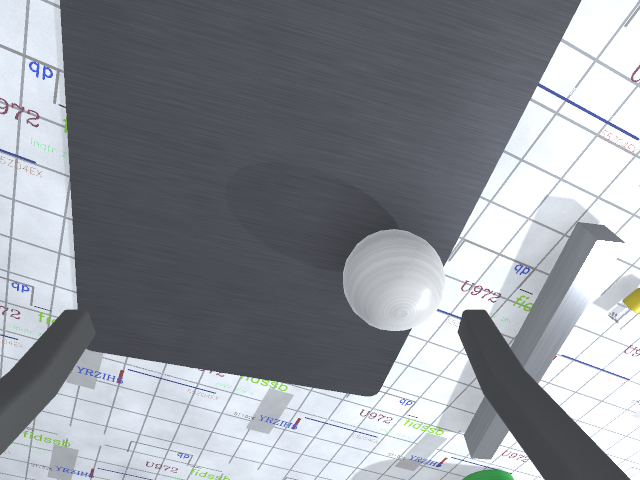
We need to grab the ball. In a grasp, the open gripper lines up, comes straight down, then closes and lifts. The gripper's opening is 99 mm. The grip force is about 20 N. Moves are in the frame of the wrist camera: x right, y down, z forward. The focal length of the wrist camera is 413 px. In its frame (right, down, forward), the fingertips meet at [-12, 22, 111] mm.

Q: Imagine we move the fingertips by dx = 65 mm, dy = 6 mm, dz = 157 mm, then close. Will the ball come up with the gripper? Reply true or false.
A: true
